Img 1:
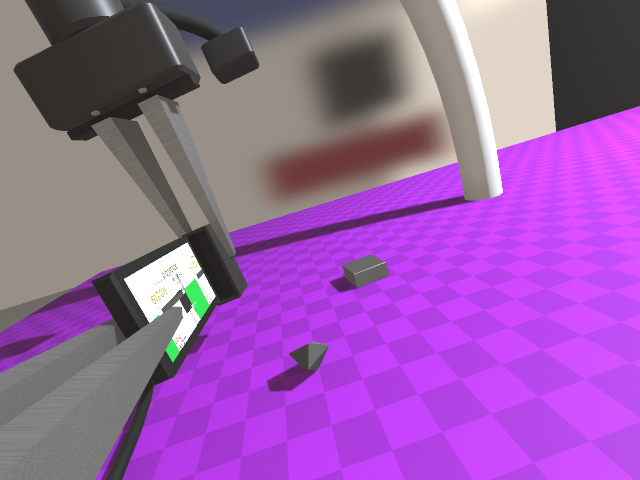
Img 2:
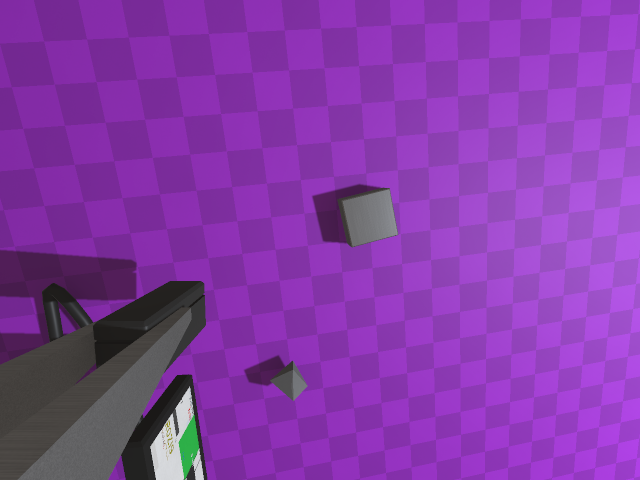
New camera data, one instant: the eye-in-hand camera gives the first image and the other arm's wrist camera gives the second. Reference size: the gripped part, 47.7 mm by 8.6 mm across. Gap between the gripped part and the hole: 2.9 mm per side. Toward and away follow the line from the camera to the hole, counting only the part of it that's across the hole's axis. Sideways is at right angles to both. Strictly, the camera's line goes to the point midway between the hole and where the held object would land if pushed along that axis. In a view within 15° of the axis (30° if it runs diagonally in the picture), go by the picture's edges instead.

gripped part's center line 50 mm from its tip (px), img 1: [169, 297]
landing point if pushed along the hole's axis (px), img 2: [158, 355]
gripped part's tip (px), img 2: [161, 403]
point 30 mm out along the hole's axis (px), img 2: [166, 410]

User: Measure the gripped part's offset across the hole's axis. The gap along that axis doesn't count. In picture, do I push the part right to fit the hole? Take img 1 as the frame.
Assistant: Yes

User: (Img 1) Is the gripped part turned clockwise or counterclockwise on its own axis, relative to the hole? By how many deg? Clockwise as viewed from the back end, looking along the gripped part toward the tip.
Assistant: clockwise, 0.3 deg
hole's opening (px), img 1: [211, 267]

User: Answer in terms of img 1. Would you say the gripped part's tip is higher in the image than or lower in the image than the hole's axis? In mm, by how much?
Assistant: higher, 5 mm
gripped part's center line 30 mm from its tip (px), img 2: [171, 462]

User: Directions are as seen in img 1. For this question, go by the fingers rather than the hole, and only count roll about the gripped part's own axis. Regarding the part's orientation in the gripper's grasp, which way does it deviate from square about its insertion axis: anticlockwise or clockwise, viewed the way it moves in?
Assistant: Anticlockwise
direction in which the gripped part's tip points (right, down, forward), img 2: [-0.08, -0.99, -0.13]

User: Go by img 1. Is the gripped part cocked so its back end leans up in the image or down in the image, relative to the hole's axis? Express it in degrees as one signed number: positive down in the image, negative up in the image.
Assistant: -1.6

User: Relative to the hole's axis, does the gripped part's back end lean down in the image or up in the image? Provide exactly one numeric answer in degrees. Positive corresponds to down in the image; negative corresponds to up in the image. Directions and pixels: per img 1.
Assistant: -1.6
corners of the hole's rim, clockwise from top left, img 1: [185, 237], [203, 230], [236, 294], [219, 302]
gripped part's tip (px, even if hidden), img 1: [197, 270]
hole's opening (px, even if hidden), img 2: [162, 349]
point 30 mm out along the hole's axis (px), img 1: [196, 280]
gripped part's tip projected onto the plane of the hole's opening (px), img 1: [209, 260]

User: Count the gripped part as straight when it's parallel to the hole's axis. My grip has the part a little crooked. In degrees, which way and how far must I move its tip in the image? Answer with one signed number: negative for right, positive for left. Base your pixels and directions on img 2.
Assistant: -4.9°

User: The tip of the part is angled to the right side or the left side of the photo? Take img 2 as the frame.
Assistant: It is angled to the left side.

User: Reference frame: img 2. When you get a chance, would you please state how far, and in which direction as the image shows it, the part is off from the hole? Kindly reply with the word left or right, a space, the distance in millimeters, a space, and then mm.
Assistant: left 2 mm

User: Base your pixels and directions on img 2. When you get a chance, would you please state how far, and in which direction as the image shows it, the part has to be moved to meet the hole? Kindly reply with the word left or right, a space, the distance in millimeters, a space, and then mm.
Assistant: right 2 mm
